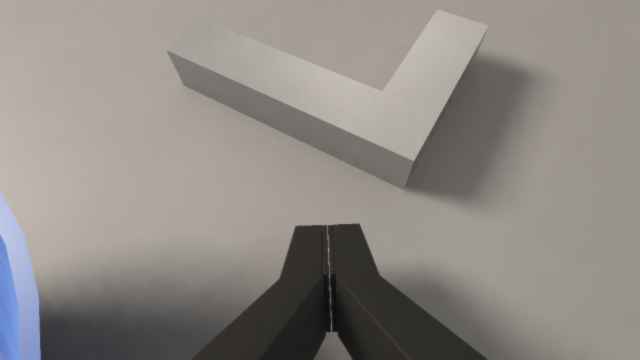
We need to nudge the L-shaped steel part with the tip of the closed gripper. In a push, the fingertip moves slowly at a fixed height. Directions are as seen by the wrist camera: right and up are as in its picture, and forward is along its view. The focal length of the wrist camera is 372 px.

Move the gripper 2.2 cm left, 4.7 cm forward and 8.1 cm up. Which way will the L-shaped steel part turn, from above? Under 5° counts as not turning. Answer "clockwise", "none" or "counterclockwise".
clockwise

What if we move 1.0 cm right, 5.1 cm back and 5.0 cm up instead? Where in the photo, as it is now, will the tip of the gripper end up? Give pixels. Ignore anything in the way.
(393, 12)
